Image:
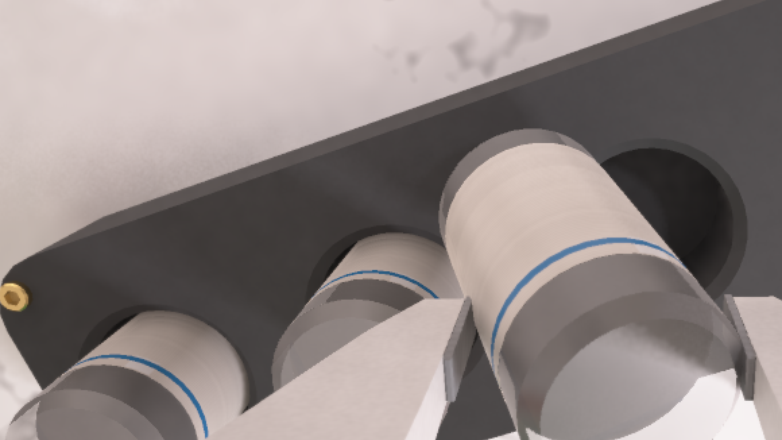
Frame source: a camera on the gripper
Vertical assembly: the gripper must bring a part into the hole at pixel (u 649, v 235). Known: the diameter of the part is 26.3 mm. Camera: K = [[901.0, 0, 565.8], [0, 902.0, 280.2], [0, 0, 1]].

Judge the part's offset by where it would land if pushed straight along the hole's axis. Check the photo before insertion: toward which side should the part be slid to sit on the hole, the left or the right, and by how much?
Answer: The right, 21 mm
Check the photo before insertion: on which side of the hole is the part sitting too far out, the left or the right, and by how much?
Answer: The left, 21 mm
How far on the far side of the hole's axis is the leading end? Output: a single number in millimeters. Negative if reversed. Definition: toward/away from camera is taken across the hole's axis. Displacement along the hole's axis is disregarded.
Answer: -7
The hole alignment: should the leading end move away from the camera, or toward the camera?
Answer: away
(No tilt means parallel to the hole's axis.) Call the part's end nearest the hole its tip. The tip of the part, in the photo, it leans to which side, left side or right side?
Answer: left
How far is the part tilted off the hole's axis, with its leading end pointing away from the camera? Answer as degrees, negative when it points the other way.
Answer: -10.1
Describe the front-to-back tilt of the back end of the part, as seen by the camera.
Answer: Leaning away from the camera
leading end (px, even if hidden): (521, 205)
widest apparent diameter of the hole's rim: 172 px
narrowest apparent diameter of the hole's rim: 163 px
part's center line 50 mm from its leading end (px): (635, 399)
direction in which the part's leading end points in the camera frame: [-0.29, -0.49, 0.82]
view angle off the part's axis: 28.9°
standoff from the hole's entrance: 10 mm
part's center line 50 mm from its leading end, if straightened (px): (483, 336)
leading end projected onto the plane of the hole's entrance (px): (526, 189)
